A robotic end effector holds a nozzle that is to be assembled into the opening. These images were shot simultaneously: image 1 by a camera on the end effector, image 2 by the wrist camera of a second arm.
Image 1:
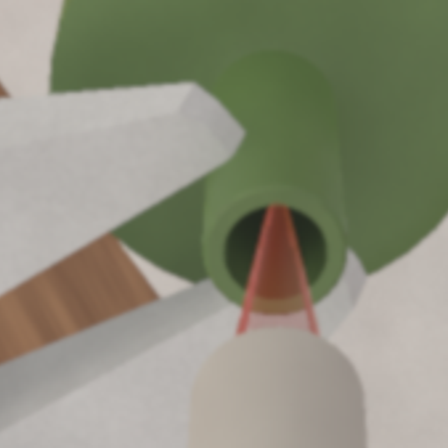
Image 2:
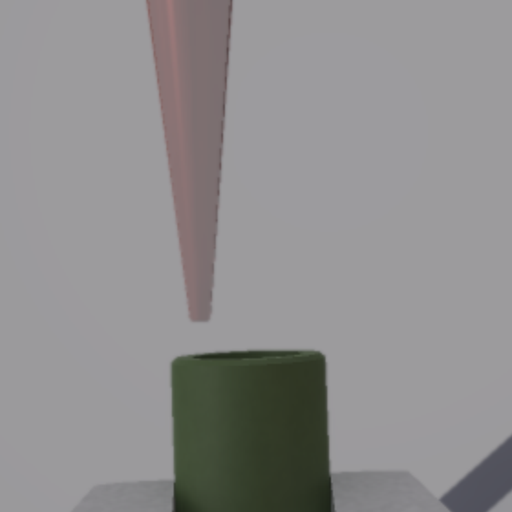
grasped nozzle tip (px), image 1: (278, 211)
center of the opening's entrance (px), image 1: (275, 252)
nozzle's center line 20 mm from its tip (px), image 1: (277, 317)
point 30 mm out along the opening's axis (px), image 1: (279, 419)
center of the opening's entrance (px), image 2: (248, 354)
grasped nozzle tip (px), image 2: (200, 320)
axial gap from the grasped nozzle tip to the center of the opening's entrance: 3 mm
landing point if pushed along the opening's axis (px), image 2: (201, 354)
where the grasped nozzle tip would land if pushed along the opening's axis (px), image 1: (277, 198)
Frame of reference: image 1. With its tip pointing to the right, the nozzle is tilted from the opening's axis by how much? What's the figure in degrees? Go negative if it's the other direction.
+1
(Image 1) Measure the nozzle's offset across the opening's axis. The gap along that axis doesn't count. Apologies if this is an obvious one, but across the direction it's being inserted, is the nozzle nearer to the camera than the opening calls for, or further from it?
nearer
